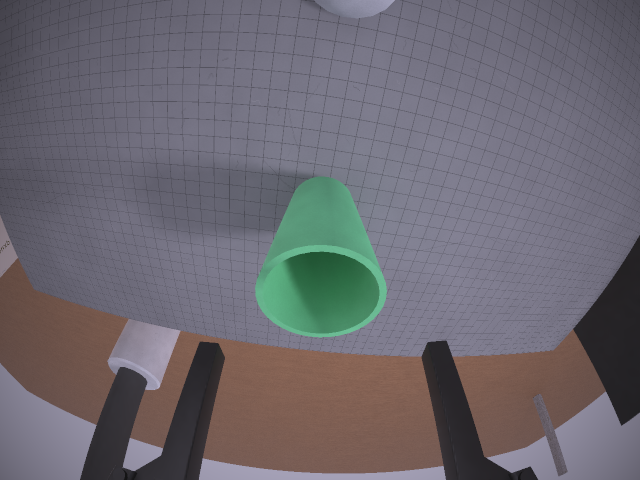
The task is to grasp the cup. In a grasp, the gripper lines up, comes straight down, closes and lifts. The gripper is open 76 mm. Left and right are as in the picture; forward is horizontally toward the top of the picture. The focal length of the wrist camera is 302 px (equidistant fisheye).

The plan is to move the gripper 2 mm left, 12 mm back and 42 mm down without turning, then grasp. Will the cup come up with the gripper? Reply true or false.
true

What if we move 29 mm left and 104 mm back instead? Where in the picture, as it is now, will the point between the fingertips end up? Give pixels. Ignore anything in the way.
(275, 436)

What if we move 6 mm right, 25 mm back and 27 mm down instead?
(334, 336)

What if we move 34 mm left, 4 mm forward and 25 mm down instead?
(241, 296)

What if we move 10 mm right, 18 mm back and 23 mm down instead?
(345, 334)

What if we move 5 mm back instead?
(321, 362)

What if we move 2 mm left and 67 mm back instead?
(317, 419)

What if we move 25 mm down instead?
(322, 304)

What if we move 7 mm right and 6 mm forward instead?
(343, 345)
